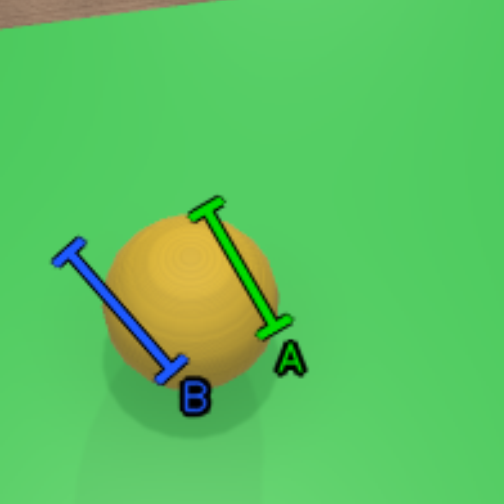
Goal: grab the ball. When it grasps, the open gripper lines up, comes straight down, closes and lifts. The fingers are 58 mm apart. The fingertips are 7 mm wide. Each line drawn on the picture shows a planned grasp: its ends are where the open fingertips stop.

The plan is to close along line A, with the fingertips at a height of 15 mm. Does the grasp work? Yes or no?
No
